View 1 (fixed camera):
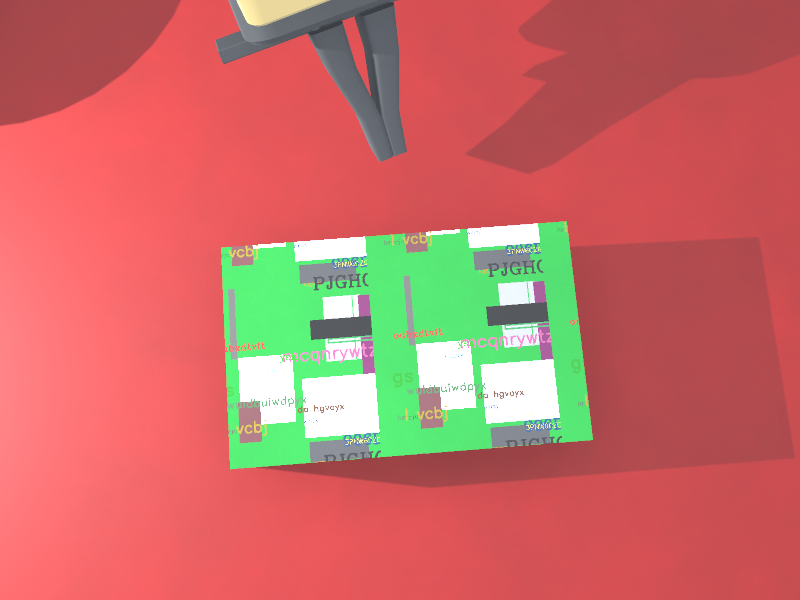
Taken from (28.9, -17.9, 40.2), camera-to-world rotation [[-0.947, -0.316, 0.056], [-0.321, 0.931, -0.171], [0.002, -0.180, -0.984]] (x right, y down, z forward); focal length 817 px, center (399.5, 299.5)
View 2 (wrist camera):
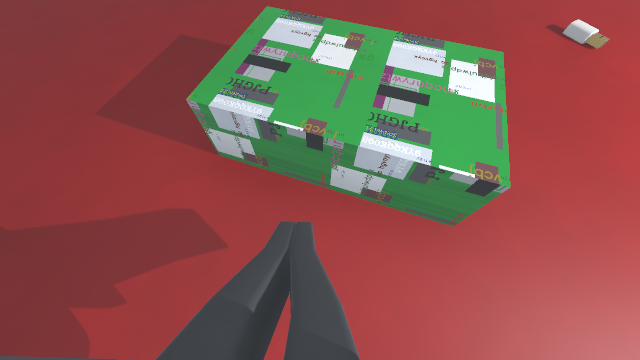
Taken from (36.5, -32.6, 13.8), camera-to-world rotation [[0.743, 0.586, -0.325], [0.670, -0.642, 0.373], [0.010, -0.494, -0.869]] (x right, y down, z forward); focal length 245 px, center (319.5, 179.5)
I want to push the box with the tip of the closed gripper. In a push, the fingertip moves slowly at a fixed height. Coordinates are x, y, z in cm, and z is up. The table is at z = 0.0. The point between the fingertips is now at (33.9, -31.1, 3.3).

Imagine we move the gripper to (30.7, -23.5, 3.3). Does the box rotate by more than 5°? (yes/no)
no
